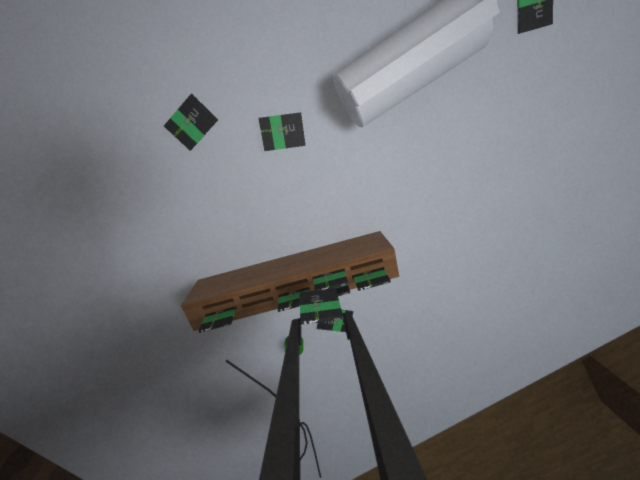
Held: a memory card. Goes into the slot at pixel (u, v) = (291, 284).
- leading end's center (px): (317, 291)
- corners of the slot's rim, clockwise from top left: (275, 287), (306, 278), (307, 282), (276, 290)
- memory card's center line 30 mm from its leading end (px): (321, 318)
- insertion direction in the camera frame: [-0.07, -0.35, 0.93]
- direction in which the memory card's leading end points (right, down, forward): [-0.08, -0.34, 0.94]
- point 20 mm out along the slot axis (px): (290, 298)
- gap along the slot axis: 31 mm
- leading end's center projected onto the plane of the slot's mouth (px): (315, 270)

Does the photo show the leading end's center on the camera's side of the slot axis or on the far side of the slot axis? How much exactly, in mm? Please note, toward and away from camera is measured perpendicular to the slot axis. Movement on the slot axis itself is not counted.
camera's side, 11 mm

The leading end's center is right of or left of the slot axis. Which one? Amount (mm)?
right, 18 mm

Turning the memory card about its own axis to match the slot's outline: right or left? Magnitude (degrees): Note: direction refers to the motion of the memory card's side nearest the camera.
left, 9°

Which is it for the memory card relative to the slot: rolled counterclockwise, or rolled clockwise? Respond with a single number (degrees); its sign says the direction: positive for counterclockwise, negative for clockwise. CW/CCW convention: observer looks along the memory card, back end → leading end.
-9

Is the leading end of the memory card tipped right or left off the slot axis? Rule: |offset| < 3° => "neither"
neither
